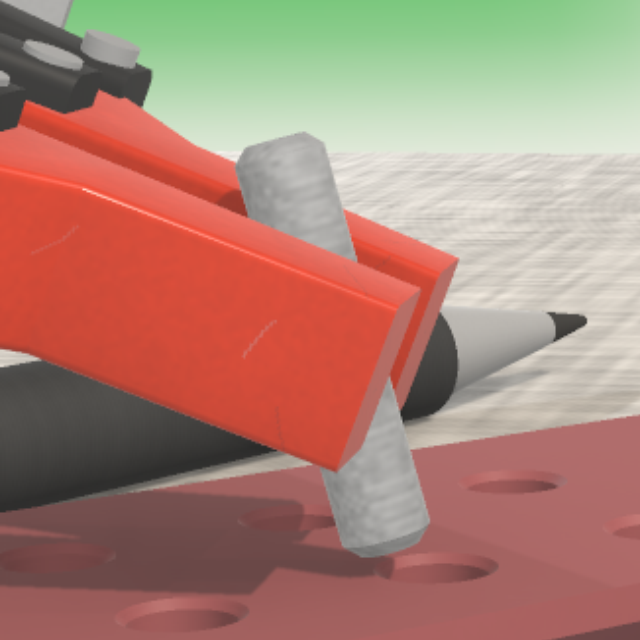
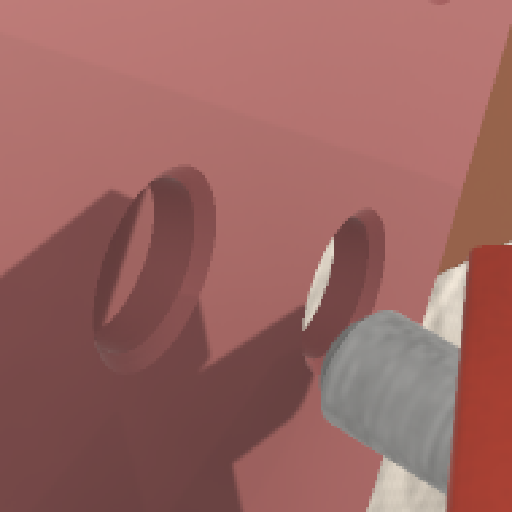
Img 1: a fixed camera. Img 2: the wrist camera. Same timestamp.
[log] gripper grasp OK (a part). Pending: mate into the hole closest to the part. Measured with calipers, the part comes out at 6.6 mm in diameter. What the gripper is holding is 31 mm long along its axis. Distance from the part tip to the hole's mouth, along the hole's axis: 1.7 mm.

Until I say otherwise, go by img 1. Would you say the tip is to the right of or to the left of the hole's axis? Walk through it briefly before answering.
Tip at (390, 548), hole at (436, 567)
Gap along the axis ≈ 1.7 mm
Pushed straight in, it lands at (391, 571)
Its miss has a component of 45.2 px left
Scale that way ≈ 13.7 px/mm
Offset = 45.2 / 13.7 = 3.3 mm
Final answer: Left
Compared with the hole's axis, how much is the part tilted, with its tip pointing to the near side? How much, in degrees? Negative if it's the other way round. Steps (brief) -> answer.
If it were straight, the part would be seen about 76° from end-on
It's seen about 80° from end-on
Its rear end leans 80 - 76 = 4° to the far side, so its tip points to the near side
Final answer: 4
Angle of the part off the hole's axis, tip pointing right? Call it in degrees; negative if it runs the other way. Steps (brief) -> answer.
Tip at (390, 548)
30 mm back along its center line: (277, 148)
If it were straight, that would be at (377, 136)
The difference has a component of 101.4 px left
At about 14.16 px/mm, that's 101.4 / 14.16 = 7.2 mm
Its rear end leans asin(7.2 / 30) = 14° that way, so its tip points right
Final answer: 14
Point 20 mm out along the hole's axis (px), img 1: (429, 298)
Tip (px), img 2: (348, 358)
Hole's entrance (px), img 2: (345, 291)
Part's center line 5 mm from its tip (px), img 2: (421, 401)
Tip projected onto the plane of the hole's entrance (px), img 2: (319, 348)
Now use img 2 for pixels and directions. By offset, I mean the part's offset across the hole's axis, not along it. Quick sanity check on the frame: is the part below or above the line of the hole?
Below
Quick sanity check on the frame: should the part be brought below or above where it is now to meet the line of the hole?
Above
